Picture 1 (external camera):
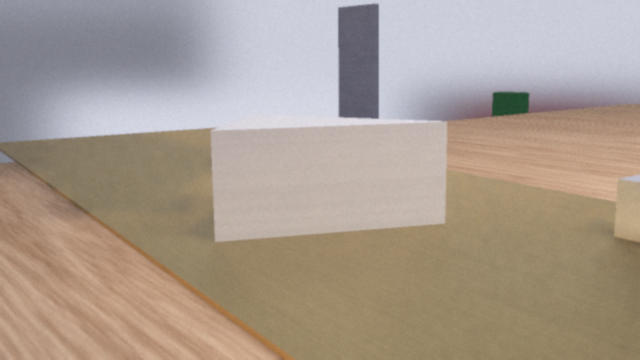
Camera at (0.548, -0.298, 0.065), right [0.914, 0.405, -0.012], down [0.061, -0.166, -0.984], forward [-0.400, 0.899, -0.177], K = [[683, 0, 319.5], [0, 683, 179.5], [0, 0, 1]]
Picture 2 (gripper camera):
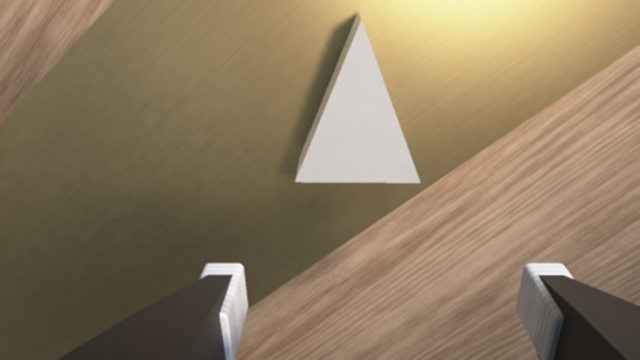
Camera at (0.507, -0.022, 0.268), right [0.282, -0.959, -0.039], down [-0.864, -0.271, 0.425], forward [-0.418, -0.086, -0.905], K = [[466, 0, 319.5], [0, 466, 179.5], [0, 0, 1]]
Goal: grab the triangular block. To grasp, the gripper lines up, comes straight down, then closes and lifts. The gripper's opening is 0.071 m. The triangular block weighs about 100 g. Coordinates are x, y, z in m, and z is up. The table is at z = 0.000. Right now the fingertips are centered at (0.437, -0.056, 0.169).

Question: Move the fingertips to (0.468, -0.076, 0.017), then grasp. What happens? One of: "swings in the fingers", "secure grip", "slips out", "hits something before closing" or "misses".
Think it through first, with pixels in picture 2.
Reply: Open fingertips: (348, 71) and (483, 69)
Their height above the table: 0.017 m
Way in: a finger hits the triangular block at (330, 96).
Answer: hits something before closing

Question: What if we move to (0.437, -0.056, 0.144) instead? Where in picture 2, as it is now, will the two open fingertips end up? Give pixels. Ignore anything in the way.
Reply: (260, 238) and (491, 237)

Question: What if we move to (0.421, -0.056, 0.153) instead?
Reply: (244, 293) and (477, 294)

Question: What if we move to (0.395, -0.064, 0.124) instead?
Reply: (265, 300) and (448, 301)

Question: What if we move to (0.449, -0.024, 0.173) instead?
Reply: (127, 225) and (426, 224)

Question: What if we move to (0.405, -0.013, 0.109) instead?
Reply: (152, 226) and (329, 225)

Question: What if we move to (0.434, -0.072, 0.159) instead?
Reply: (306, 287) and (557, 288)

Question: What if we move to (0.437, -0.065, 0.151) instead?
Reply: (286, 257) and (526, 257)

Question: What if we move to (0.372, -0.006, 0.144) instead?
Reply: (86, 347) and (282, 348)
